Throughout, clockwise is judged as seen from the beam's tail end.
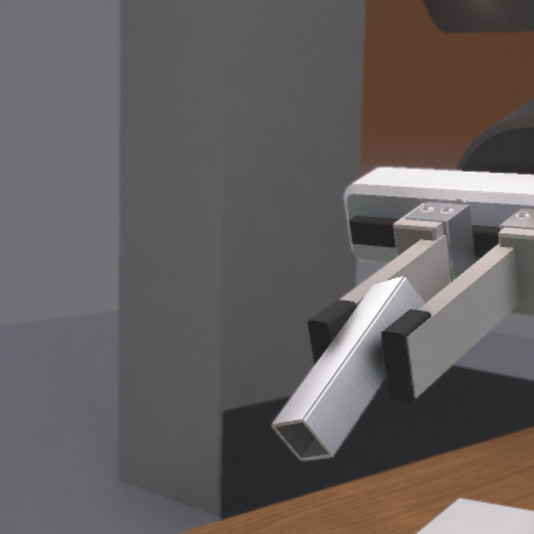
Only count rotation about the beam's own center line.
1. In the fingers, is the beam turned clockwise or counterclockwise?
Clockwise
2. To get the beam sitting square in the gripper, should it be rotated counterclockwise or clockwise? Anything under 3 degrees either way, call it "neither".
Counterclockwise
